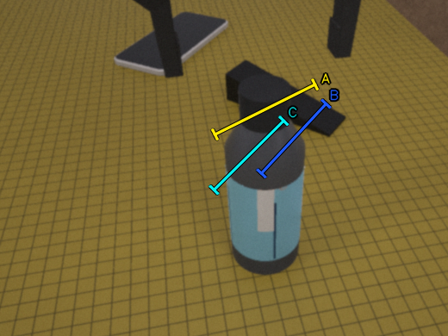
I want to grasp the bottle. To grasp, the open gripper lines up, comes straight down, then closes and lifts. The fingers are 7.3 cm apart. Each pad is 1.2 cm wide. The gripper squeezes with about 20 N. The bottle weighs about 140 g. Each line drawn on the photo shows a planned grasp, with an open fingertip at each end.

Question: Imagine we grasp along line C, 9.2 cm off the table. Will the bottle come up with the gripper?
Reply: Yes.
